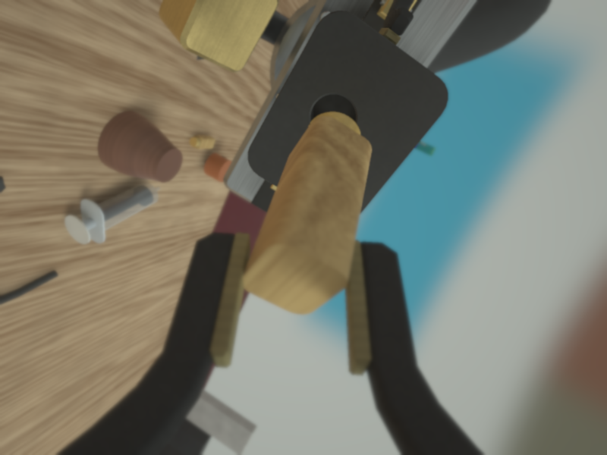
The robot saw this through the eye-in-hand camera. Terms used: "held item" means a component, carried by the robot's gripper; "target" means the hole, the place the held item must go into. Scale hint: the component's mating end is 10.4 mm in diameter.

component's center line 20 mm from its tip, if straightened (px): x=327, y=173
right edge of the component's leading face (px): x=359, y=137
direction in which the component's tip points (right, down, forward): [0.21, -0.71, 0.67]
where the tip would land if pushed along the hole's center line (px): x=337, y=113
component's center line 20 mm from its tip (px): x=313, y=205
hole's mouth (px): x=333, y=118
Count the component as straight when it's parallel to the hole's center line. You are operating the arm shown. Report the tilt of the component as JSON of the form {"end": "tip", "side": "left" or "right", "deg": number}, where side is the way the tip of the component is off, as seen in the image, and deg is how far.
{"end": "tip", "side": "right", "deg": 6}
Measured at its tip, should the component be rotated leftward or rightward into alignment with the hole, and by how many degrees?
Leftward, 6°
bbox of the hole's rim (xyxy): [310, 94, 355, 140]
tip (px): x=334, y=135
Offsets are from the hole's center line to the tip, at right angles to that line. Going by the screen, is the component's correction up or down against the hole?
The correction is down on the screen.
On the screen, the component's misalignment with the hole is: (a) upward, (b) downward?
(a) upward
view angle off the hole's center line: 13°
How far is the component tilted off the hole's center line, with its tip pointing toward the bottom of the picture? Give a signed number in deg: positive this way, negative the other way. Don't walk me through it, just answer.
-17
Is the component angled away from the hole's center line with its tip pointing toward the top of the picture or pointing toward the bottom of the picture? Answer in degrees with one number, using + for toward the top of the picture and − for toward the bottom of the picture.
+17
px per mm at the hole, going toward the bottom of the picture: 4.3
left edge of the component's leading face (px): x=308, y=133
